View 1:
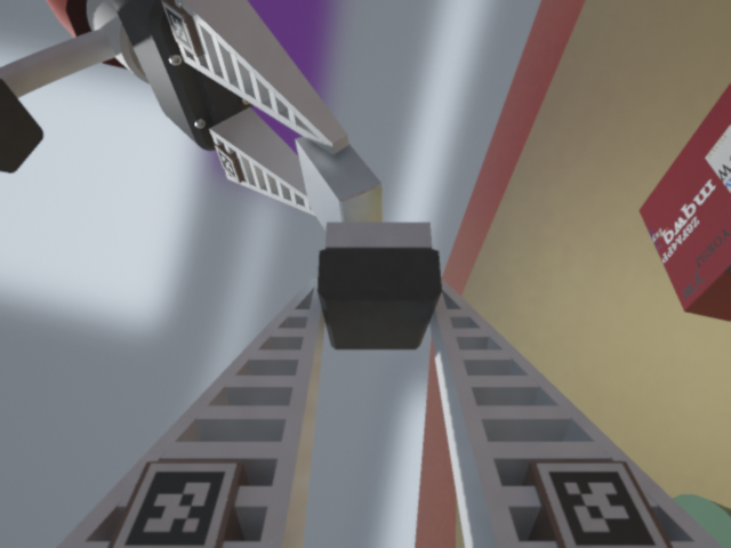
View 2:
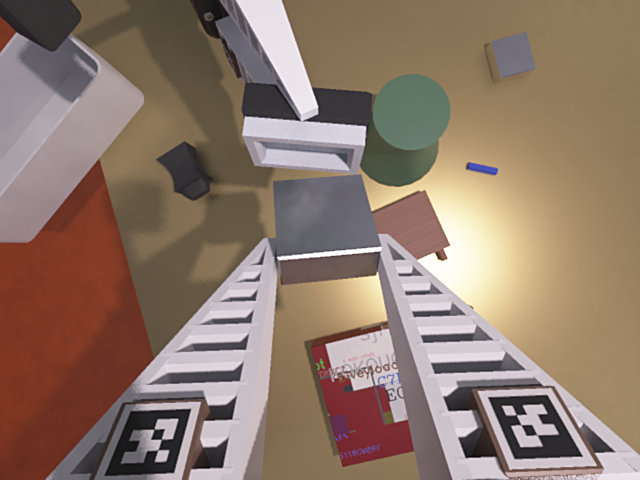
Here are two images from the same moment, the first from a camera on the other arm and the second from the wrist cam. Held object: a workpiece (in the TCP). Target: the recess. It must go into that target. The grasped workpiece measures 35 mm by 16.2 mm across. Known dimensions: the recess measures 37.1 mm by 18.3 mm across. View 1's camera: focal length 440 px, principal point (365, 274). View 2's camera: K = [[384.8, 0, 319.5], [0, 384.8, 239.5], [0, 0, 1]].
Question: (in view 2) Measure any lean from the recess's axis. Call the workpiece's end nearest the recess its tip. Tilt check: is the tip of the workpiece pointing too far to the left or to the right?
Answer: left
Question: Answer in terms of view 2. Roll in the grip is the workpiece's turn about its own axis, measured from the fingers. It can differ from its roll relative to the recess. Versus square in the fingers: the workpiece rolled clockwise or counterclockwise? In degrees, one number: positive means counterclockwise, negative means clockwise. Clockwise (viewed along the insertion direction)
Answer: -1
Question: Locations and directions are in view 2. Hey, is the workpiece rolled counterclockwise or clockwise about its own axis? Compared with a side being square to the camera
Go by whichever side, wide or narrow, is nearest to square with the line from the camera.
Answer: clockwise
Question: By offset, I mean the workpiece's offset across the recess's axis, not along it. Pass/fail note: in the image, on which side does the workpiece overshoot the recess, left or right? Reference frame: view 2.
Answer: Right
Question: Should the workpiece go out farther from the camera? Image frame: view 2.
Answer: Yes
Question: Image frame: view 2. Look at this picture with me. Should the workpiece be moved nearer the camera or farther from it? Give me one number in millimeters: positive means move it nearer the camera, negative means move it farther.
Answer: -4.6 mm
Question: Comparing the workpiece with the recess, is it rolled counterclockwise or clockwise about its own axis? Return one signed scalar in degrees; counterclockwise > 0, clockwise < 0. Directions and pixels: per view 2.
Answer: 0
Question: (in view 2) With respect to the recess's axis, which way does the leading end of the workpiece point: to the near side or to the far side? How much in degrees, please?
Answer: far side, 29°
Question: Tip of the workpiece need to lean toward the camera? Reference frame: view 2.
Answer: Yes
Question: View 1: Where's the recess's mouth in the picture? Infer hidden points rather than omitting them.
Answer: (376, 260)
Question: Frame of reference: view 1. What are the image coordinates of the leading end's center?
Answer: (364, 228)
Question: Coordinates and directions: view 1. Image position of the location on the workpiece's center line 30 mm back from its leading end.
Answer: (329, 180)
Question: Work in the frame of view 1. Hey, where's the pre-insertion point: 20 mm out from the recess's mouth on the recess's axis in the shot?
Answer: (375, 210)
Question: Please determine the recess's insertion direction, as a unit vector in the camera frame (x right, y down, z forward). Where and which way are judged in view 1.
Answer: [0.00, 0.90, -0.43]
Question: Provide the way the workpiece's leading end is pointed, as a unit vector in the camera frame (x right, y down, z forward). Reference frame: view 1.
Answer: [0.47, 0.70, -0.54]
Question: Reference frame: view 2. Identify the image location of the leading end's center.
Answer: (317, 191)
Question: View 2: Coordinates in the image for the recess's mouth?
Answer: (304, 156)
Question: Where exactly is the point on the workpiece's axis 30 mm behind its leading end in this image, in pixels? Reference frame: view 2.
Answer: (326, 247)
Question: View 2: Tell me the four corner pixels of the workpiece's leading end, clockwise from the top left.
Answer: (274, 181), (359, 174), (356, 201), (278, 207)
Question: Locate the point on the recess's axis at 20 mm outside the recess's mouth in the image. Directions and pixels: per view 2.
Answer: (300, 200)
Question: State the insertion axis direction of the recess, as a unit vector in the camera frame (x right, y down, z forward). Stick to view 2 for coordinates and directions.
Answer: [0.09, -0.97, 0.21]
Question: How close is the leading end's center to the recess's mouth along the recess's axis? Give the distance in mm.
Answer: 16.9 mm
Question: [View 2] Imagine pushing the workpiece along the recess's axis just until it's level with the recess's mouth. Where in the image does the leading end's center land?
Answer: (321, 153)
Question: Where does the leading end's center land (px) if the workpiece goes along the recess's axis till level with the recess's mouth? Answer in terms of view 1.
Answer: (364, 269)
